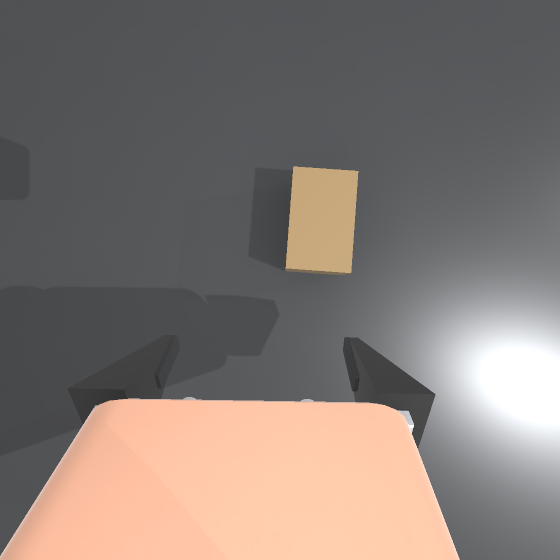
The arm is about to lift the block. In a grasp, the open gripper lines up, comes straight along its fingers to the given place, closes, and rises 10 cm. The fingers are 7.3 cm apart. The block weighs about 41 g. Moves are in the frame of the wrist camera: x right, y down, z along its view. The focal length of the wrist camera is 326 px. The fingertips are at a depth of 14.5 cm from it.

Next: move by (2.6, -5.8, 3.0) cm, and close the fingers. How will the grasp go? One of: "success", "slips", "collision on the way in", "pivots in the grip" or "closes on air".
success

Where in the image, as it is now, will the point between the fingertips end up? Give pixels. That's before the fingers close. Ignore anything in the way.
(312, 223)

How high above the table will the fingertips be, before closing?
1.5 cm
